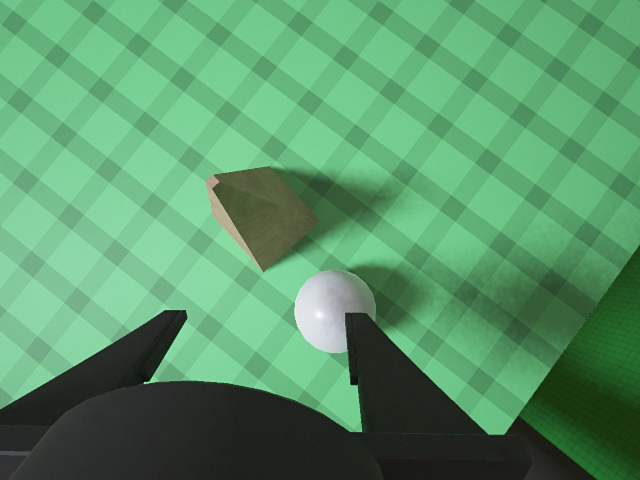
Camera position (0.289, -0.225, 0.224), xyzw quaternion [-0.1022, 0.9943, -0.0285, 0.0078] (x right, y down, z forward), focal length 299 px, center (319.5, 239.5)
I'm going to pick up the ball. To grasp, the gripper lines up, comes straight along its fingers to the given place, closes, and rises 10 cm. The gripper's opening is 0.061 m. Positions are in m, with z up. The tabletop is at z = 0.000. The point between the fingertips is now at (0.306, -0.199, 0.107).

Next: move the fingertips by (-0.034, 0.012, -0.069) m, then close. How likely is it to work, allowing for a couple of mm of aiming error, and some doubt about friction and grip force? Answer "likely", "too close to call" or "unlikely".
too close to call
